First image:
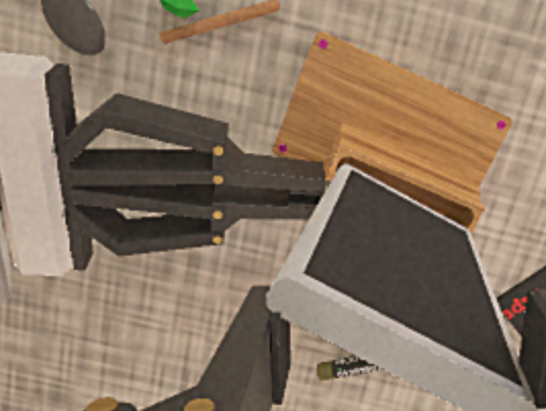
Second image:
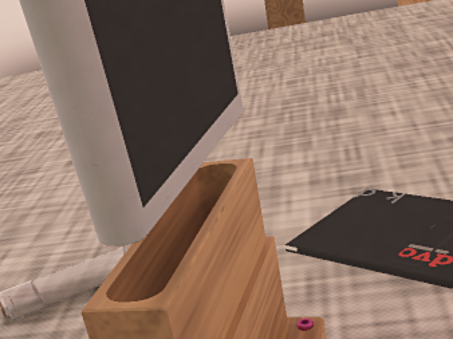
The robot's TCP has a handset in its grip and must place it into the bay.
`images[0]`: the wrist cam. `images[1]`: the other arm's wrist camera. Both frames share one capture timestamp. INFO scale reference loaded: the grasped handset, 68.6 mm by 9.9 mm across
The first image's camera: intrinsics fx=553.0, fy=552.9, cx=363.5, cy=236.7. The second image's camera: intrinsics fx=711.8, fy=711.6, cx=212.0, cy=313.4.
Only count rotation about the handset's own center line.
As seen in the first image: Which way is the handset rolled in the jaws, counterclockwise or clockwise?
clockwise
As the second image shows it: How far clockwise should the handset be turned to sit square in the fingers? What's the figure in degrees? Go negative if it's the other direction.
-27
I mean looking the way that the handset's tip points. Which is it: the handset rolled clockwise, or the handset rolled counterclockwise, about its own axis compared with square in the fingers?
clockwise
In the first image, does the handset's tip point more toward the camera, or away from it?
away
